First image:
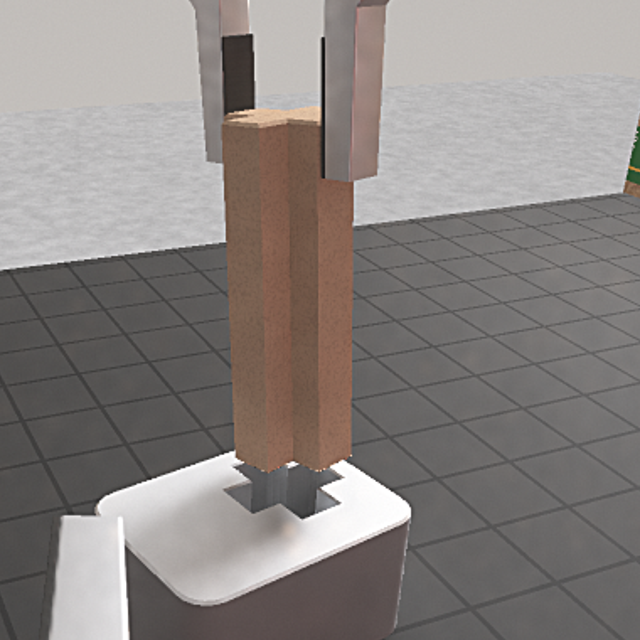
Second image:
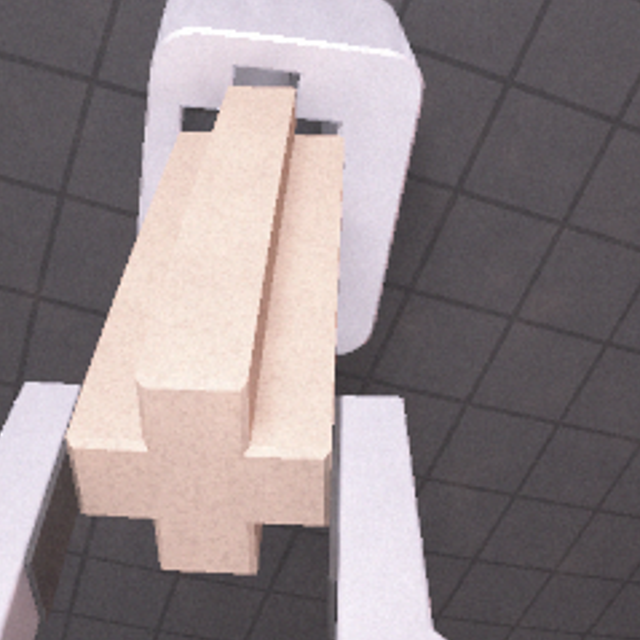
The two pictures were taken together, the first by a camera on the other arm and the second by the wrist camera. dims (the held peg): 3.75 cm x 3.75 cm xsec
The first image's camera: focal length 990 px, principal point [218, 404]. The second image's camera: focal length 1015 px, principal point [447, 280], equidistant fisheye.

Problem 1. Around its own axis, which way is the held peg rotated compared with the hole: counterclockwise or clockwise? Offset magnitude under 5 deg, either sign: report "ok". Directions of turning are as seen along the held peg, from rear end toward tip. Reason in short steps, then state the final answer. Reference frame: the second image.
Across its tip, its midline runs from [186, 159] to [339, 164]
Matched to the hole, that would run from [186, 150] to [338, 173]
So it's rolled about 7° counterclockwise
Final answer: Counterclockwise

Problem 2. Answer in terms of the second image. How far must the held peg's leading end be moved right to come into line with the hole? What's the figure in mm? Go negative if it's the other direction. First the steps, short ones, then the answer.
Tip at [262, 162], hole at [257, 144]
Gap along the axis ≈ 13.3 mm
Pushed straight in, it lands at [261, 137]
Its miss has a component of 4.2 px right
Scale that way ≈ 4.13 px/mm
Offset = 4.2 / 4.13 = 1.0 mm
Final answer: -1.0

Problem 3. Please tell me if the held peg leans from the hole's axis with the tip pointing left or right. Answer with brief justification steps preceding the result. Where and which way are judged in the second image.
Tip at [262, 162]
50 mm back along its center line: [238, 277]
If it were straight, that would be at [267, 280]
The difference has a component of 28.7 px left
At about 5.33 px/mm, that's 28.7 / 5.33 = 5.4 mm
Its rear end leans asin(5.4 / 50) = 6° that way, so its tip points right
Final answer: Right

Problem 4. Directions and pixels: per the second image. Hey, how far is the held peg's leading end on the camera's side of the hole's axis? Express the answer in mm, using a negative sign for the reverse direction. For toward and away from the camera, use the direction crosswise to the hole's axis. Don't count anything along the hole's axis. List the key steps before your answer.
The second image: tip at [262, 162], hole at [257, 144]
The first image: tip at [292, 449], hole at [284, 483]
Let g be the gap along the axis, d the offset away from the second image's camera, and s the offset to the right in the second image
s ≈ 1.0 mm
In the second image it looks 4.0 mm out along the axis: 0.42 g + 0.91 d = 4.0
In the first image it looks 11.5 mm out along the axis: 0.84 g - 0.41 d - 0.35 s = 11.5
Solving: g = 13.3 mm, d = -1.7 mm
Final answer: 1.7

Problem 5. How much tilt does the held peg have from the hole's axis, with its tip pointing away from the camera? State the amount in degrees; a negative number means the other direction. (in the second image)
1
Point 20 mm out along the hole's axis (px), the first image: [287, 431]
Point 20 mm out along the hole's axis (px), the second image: [258, 182]
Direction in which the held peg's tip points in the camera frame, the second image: [-0.07, -0.53, 0.85]
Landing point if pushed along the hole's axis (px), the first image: [290, 482]

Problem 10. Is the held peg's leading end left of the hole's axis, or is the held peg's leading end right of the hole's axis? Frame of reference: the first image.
Right

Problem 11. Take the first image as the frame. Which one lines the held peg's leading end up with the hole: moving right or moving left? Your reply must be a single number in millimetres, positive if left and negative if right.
1.9
